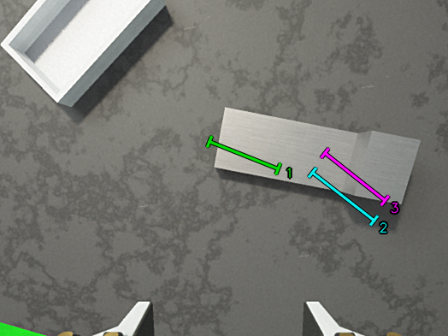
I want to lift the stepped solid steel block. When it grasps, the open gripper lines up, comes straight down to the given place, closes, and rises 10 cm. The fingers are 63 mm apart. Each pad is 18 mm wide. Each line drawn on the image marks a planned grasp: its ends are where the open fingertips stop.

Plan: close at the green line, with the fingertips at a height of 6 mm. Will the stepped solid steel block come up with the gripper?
No
